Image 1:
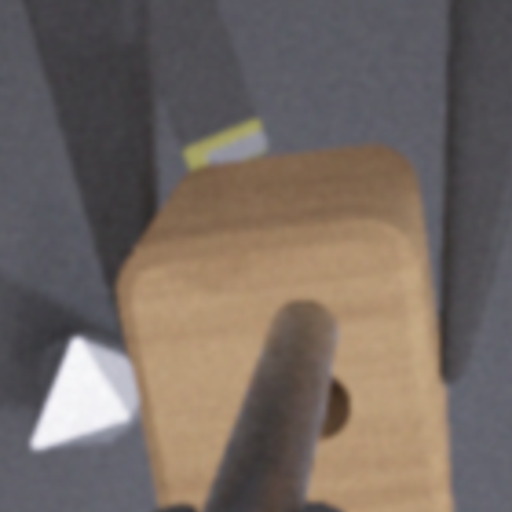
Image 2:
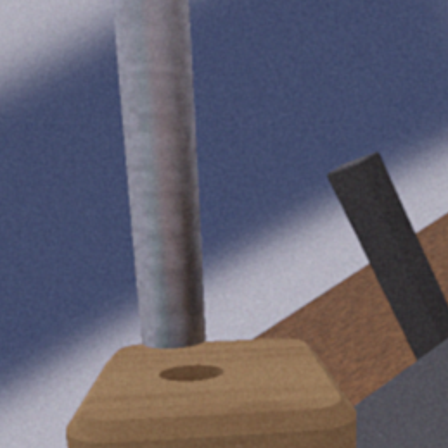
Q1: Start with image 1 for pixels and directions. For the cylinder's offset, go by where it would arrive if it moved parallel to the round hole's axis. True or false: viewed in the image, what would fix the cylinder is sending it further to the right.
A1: True
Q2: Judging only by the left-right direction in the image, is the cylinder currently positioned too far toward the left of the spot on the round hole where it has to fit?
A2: Yes
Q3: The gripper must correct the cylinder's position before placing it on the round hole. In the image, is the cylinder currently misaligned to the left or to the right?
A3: To the left
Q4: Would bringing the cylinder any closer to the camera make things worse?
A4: Yes
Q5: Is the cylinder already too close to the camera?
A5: Yes
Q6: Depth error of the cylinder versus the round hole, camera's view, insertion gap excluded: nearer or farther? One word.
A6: nearer
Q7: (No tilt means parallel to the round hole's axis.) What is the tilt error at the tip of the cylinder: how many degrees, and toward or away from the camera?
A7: 3° away from the camera
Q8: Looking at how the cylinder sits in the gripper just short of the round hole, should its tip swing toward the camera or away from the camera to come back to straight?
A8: Its tip should swing 3° toward the camera.
